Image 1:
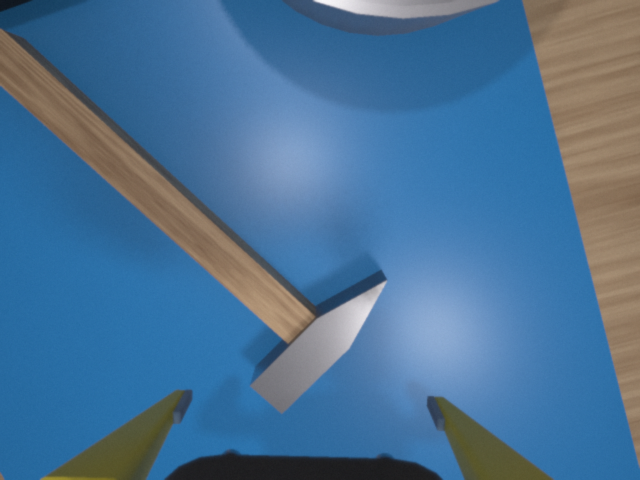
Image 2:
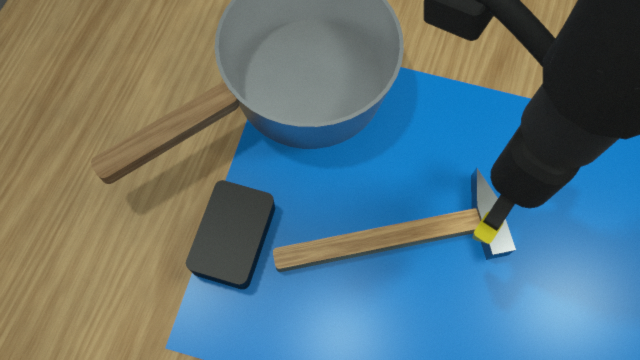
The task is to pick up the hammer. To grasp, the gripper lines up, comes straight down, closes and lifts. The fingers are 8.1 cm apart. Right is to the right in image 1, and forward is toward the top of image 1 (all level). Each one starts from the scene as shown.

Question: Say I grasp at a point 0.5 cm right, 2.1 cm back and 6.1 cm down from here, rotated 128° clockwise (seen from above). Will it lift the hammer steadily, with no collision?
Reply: No

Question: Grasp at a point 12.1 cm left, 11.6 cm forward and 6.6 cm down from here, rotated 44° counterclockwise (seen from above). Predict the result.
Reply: It swings in the fingers, since they grip too far from its center of mass.

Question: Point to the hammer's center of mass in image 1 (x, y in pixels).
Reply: (293, 325)

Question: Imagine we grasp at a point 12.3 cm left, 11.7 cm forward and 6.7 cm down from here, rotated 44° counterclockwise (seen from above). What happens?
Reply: It swings in the fingers, since they grip too far from its center of mass.

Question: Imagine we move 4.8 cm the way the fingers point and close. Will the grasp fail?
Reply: Yes

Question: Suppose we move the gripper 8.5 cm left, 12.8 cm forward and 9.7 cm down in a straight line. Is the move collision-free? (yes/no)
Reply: no

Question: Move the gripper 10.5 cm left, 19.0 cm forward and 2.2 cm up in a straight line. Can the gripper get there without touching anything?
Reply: Yes.

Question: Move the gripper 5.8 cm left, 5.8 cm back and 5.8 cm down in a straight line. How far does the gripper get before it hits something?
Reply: All the way

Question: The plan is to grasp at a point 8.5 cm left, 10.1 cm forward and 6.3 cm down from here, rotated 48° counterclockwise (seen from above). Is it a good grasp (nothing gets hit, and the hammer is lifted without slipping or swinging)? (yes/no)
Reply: no

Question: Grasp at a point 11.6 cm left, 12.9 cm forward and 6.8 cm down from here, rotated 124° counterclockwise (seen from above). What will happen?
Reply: A finger hits the bar of soap on the way in.
